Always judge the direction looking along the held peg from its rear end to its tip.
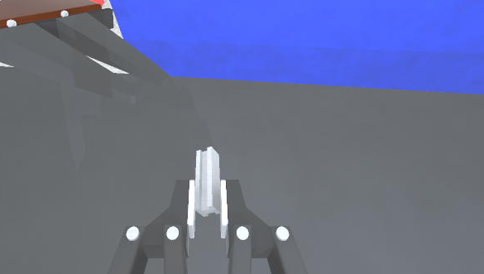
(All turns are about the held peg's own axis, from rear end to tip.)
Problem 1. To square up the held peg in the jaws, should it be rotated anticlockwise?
No
